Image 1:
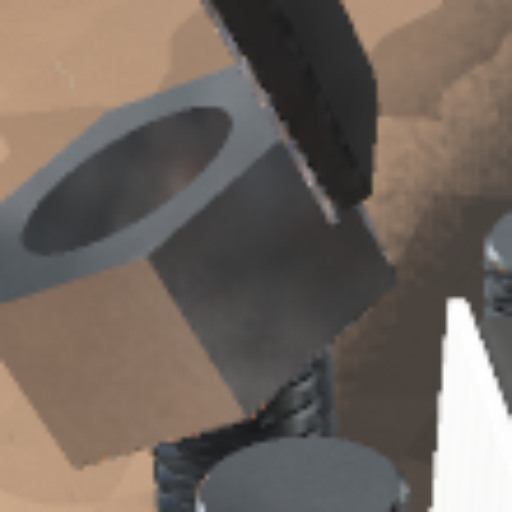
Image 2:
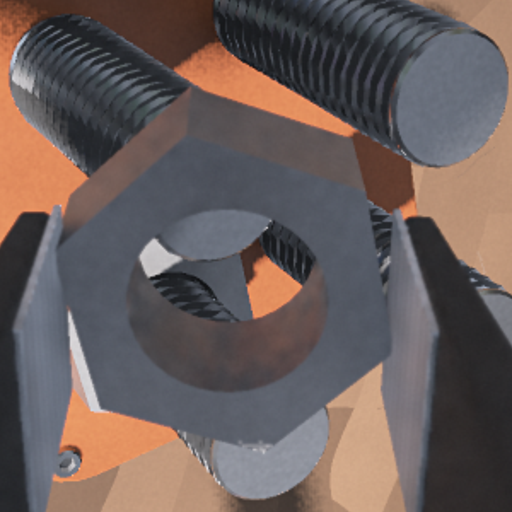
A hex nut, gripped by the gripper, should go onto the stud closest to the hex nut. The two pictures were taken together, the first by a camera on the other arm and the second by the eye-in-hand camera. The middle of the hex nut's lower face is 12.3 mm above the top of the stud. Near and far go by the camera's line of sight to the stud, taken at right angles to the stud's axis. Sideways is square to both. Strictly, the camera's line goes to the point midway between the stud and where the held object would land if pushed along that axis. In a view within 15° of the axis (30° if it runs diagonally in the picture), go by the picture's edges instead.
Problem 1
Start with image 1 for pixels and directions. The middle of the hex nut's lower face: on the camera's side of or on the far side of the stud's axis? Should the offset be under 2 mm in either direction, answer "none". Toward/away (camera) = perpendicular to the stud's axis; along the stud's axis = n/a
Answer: none

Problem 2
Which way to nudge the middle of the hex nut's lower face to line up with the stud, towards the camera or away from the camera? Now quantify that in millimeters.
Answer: 1 mm towards

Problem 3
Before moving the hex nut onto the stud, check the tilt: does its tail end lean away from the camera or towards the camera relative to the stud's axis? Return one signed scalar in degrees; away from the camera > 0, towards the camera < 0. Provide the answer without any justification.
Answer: 3.3

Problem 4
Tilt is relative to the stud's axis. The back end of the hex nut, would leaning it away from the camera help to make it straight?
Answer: No

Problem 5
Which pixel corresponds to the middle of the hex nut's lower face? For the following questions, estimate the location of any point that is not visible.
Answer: (223, 336)

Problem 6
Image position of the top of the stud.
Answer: (300, 488)

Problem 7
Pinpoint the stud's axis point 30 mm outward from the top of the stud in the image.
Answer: (276, 104)

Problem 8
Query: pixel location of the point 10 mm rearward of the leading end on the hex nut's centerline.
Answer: (152, 222)

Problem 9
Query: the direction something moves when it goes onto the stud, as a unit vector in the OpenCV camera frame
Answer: [0.07, 0.81, 0.58]

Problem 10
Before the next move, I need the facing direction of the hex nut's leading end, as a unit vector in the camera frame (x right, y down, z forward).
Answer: [0.50, 0.73, 0.47]

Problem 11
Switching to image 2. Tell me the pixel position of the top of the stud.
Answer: (218, 193)

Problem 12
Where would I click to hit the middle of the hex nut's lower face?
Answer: (228, 240)

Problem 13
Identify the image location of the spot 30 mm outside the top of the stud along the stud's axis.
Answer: (371, 313)

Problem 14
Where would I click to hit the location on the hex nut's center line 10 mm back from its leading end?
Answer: (228, 286)

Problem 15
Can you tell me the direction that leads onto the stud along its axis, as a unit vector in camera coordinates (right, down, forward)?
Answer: [-0.48, -0.44, 0.76]

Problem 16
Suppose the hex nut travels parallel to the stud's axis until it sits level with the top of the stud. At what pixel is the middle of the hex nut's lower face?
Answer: (174, 195)

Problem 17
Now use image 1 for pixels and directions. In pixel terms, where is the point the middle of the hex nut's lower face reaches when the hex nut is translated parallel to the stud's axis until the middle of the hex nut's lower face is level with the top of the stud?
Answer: (235, 486)

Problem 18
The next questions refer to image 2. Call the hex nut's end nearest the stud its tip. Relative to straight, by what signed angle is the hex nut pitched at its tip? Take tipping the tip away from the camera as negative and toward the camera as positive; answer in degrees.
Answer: -19.6°

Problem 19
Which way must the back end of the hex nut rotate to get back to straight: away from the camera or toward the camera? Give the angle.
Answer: Away from the camera, 19.6°
